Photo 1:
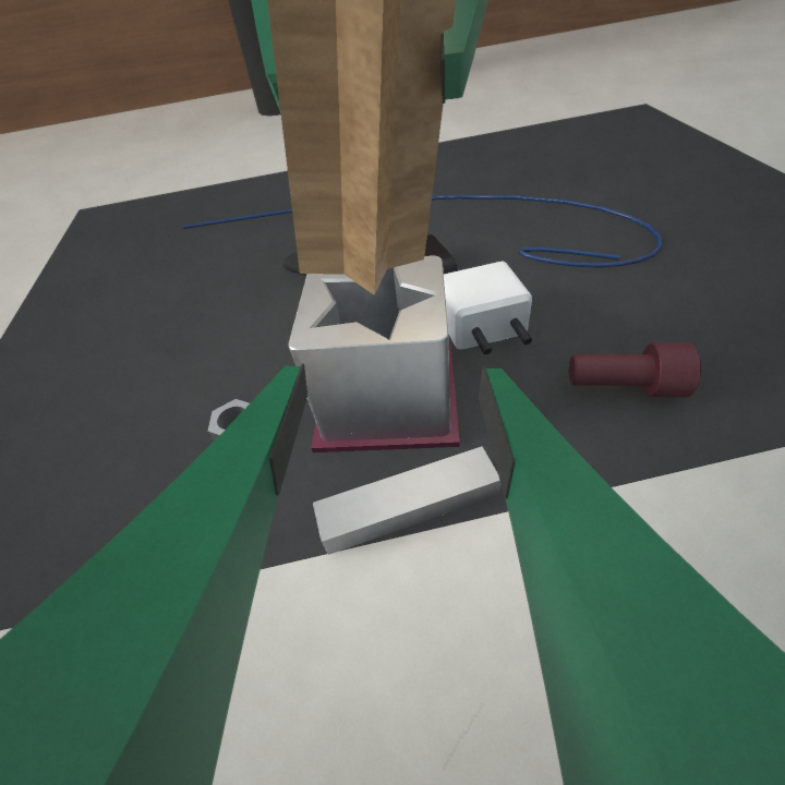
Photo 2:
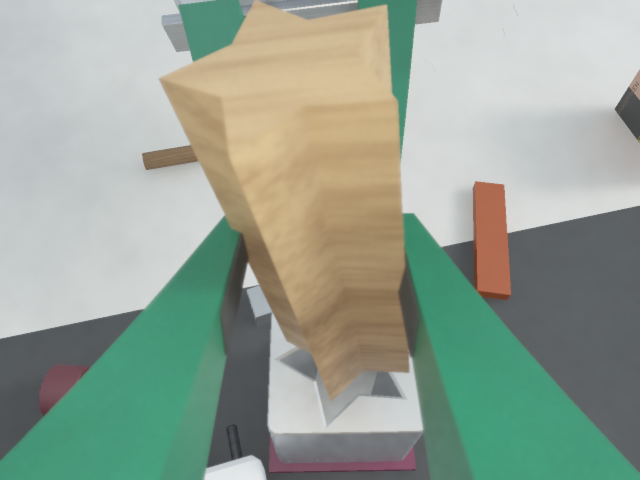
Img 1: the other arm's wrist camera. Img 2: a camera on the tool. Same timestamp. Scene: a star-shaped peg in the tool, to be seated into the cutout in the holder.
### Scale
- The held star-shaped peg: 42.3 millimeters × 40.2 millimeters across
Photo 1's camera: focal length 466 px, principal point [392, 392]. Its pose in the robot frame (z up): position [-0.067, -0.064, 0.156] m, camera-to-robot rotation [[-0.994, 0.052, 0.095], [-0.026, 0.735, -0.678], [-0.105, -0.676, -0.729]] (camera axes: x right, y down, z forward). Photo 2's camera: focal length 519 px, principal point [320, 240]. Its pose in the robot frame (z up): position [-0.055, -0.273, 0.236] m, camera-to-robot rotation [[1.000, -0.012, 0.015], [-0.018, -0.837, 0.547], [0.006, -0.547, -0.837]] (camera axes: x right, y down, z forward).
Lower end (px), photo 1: [359, 254]
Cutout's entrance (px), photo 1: [370, 298]
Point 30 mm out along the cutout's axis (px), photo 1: [357, 221]
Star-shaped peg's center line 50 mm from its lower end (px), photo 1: [359, 87]
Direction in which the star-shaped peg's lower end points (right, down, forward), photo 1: [-0.05, 0.64, 0.77]
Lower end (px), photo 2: [351, 337]
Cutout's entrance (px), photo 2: [345, 358]
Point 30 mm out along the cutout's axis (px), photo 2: [349, 324]
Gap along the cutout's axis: 18 mm
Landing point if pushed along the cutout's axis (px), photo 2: [348, 357]
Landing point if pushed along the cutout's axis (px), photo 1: [367, 298]

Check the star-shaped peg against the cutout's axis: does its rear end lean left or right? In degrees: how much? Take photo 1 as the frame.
Right, 9°

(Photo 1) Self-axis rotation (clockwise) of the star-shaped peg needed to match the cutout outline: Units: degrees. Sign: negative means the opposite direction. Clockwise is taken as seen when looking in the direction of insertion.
-2

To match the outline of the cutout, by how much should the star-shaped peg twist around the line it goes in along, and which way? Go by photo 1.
Anticlockwise, 2°.

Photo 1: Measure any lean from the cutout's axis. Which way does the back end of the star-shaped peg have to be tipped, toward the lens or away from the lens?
Away from the lens

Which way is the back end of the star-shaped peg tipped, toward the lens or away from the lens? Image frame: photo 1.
Toward the lens
